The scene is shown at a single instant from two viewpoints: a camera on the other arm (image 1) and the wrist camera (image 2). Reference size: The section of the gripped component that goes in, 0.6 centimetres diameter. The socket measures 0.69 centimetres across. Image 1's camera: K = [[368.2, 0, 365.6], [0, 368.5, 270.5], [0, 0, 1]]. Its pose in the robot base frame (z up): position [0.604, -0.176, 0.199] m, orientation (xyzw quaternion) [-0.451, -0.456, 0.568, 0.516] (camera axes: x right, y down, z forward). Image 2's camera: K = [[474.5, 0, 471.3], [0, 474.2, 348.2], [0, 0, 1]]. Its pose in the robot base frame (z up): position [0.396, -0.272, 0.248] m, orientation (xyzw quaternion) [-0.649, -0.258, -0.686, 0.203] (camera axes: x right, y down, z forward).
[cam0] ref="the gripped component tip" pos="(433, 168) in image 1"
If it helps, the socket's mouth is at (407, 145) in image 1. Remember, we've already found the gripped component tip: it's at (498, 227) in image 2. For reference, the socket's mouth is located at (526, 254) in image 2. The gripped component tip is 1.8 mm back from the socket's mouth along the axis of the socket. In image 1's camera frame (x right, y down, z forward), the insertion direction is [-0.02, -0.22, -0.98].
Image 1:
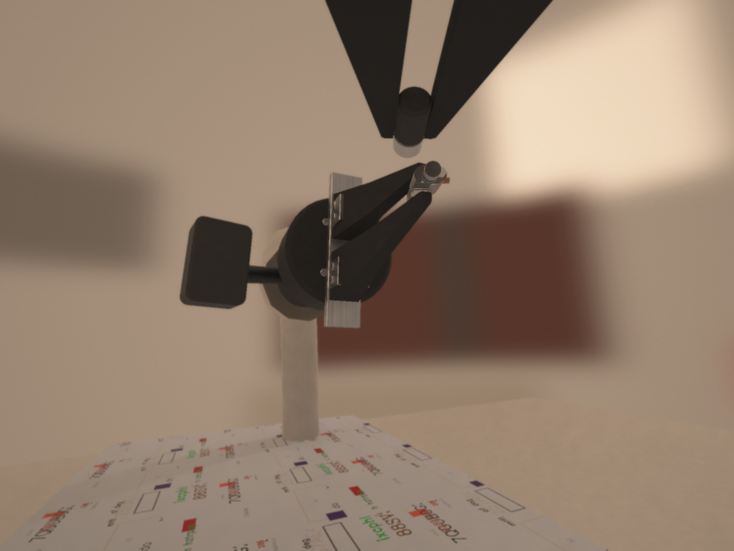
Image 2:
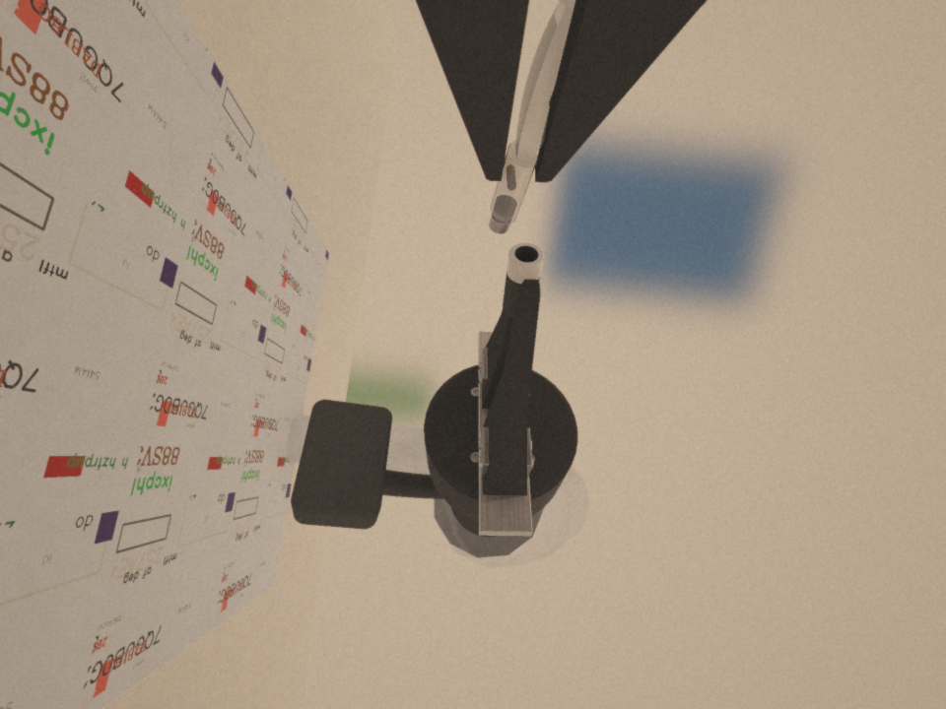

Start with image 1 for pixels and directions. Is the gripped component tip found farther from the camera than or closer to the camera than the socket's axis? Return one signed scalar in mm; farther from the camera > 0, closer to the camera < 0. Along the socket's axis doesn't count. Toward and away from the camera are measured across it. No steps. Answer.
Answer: -5.6
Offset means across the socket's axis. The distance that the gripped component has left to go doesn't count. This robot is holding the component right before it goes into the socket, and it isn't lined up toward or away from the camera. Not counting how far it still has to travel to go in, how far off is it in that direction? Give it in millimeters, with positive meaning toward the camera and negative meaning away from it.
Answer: +5.6 mm
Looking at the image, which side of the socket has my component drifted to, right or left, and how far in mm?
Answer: Right, 10.7 mm
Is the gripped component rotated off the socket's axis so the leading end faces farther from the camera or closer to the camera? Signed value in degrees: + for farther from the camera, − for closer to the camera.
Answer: -10.5
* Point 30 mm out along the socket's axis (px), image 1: (400, 184)
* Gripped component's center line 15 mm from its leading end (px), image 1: (426, 180)
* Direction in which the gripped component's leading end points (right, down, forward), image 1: [-0.02, -0.03, -1.00]
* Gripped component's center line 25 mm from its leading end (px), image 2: (524, 150)
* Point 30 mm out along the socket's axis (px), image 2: (542, 158)
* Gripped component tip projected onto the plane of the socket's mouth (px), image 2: (497, 231)
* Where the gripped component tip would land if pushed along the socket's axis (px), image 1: (433, 166)
